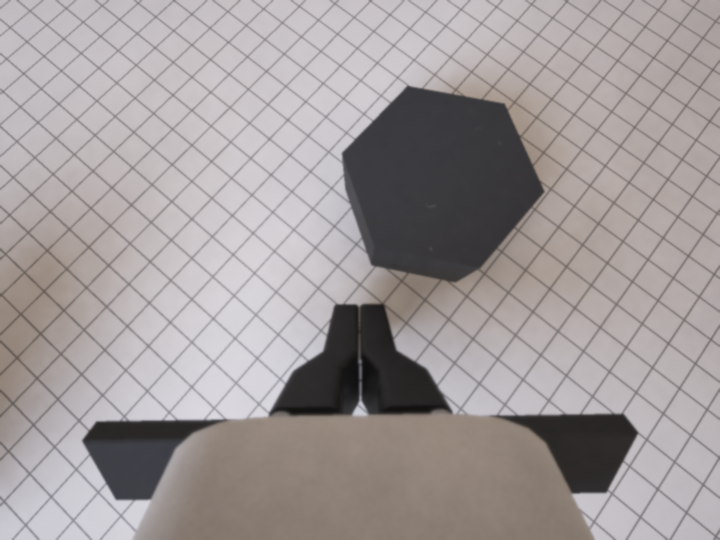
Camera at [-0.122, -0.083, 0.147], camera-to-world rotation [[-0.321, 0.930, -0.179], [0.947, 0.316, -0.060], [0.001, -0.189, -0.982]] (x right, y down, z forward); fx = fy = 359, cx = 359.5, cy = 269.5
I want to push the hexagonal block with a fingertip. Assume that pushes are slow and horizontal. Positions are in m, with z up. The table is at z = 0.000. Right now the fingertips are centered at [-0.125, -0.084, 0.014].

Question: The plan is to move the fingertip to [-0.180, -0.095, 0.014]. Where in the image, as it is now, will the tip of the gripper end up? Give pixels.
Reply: [378, 187]

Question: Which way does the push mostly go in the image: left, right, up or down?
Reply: up

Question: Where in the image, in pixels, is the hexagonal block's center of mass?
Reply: [433, 190]

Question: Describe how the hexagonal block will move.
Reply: It slides, and turns clockwise by about 35° (seen from above).
